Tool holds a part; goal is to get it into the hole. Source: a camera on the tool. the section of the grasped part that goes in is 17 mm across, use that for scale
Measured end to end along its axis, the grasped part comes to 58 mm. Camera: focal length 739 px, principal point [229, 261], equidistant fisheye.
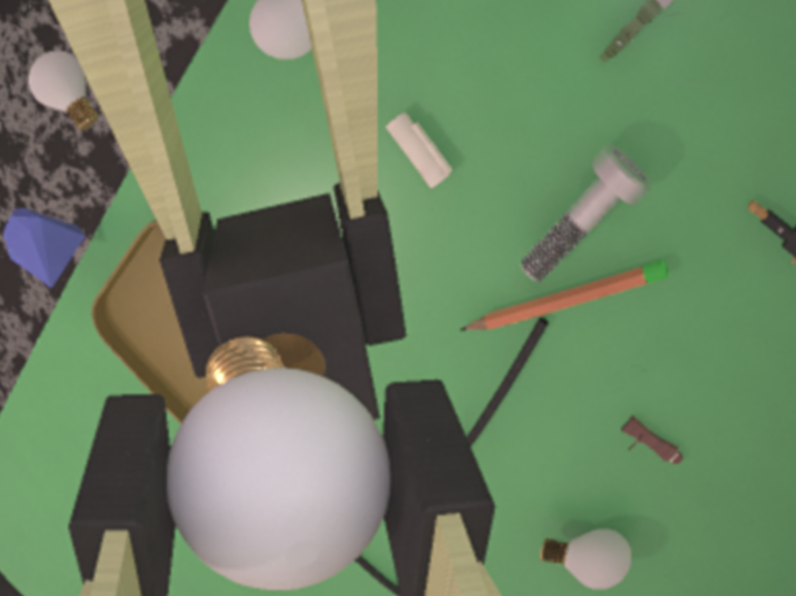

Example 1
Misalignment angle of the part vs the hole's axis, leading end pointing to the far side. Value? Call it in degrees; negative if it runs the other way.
+1
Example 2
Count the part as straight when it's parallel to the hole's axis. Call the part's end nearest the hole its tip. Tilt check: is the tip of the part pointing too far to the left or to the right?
left
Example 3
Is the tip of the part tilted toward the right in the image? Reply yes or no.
no
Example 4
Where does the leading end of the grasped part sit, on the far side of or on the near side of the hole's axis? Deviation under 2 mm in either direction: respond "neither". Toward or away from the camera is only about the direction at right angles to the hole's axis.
neither
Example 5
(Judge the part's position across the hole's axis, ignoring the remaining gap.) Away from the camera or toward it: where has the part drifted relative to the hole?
Toward it
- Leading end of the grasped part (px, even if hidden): [243, 369]
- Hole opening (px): [284, 369]
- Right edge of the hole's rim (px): [325, 369]
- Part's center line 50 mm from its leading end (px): [291, 518]
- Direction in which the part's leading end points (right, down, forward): [-0.14, -0.36, 0.92]
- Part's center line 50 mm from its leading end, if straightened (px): [232, 527]
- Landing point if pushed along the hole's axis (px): [243, 363]
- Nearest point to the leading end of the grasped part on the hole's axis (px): [284, 375]
